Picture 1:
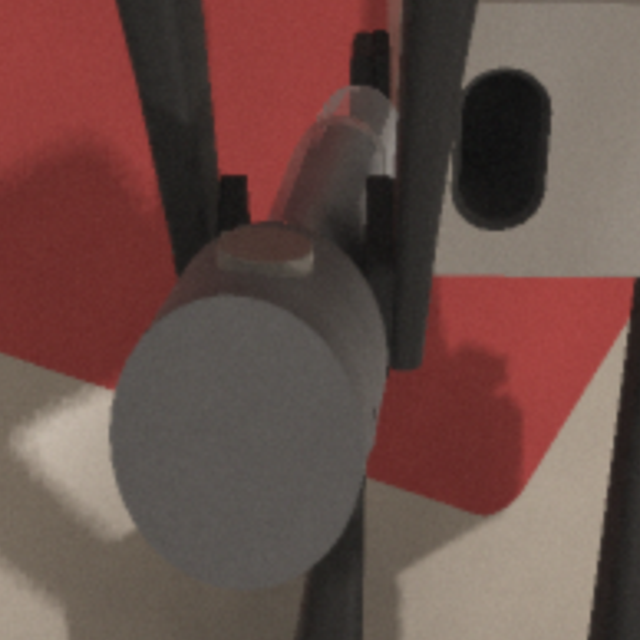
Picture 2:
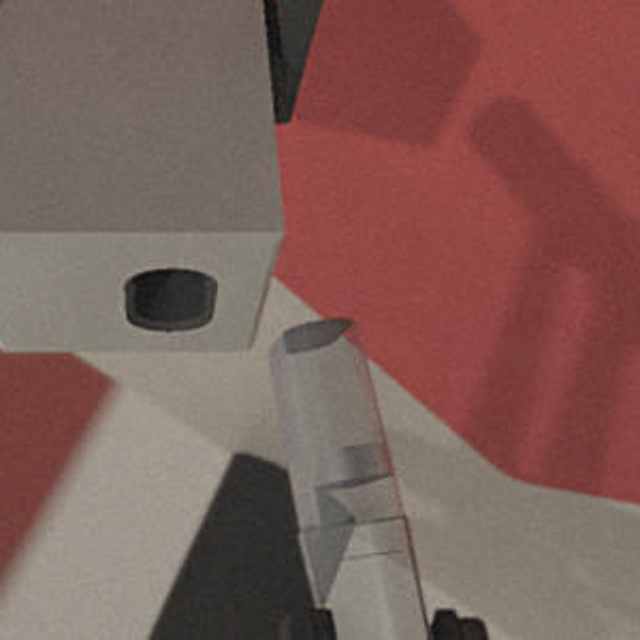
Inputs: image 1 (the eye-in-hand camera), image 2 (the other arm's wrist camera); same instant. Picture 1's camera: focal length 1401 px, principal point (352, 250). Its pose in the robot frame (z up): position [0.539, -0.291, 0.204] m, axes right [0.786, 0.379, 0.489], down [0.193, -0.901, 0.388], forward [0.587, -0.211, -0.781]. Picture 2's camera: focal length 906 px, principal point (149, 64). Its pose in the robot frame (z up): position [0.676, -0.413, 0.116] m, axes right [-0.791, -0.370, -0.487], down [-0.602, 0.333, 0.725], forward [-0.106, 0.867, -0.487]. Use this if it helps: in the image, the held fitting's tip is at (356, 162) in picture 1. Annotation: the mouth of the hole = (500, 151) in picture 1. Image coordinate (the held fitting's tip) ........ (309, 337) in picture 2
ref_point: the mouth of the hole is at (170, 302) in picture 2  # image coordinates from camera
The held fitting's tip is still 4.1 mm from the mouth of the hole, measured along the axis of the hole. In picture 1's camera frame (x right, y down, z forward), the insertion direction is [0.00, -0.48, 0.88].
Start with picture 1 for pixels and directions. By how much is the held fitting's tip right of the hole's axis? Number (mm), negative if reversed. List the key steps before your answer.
Leading end at (356, 162), hole at (500, 151)
Gap along the axis ≈ 4.1 mm
Pushed straight in, it lands at (356, 146)
Its miss has a component of 142.4 px left
Scale that way ≈ 8.72 px/mm
Offset = 142.4 / 8.72 = 16.3 mm
Final answer: -16.3

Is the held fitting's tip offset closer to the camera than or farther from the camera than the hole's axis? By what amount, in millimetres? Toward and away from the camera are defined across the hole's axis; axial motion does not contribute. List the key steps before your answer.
Picture 1: leading end at (356, 162), hole at (500, 151)
Picture 2: leading end at (309, 337), hole at (170, 302)
Let g be the gap along the axis, d the offset away from picture 1's camera, and s the offset to the right in picture 1
s ≈ -16.3 mm
In picture 1 it looks -2.5 mm out along the axis: 0.42 g + 0.9 d + 0.11 s = -2.5
In picture 2 it looks 4.2 mm out along the axis: 0.93 g - 0.36 d + 0.04 s = 4.2
Solving: g = 4.2 mm, d = -2.7 mm
Final answer: Closer, 2.7 mm

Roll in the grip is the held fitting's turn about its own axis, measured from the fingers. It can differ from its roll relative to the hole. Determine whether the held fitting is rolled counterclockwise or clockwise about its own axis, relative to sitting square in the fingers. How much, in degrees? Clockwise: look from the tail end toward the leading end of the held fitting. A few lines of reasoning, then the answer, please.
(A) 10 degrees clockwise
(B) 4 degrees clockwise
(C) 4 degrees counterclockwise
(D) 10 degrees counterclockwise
Across its leading end, its midline runs from (319, 157) to (393, 166)
Square in the fingers, that would run from (319, 160) to (393, 164)
So it's rolled about 4° clockwise
Final answer: B

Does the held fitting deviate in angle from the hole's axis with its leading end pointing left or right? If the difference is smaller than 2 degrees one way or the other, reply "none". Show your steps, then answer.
Leading end at (356, 162)
50 mm back along its center line: (274, 355)
If it were straight, that would be at (359, 422)
The difference has a component of 73.0 px left
At about 12.44 px/mm, that's 73.0 / 12.44 = 5.9 mm
Its tail end leans asin(5.9 / 50) = 7° that way, so its leading end points right
Final answer: Right

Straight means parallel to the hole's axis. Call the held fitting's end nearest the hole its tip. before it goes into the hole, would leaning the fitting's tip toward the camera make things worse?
no

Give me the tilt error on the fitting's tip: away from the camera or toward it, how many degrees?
Away from the camera, 8°

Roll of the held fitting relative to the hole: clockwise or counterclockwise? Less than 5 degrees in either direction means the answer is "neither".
neither

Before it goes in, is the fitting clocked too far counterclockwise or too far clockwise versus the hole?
clockwise

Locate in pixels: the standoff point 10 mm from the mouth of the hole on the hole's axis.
(509, 189)

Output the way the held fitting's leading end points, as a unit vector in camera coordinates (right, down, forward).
[0.13, -0.37, 0.92]

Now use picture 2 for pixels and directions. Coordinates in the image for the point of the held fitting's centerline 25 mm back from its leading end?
(362, 576)

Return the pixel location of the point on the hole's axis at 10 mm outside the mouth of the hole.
(171, 386)

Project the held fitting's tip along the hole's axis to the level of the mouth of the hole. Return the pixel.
(306, 304)
